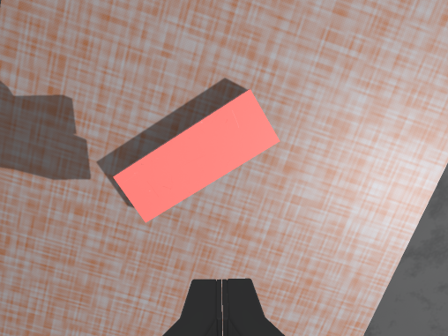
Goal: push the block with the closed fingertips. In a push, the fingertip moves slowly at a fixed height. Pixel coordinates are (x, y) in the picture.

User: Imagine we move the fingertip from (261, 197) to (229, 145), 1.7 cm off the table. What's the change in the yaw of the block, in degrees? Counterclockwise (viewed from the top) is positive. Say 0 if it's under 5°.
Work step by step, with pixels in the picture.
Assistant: In the picture, it goes mostly up.
The center of mass is at (196, 156).
The push's line passes right of the center of mass.
Pushing up, right of the center of mass, turns it counterclockwise.
Answer: 28
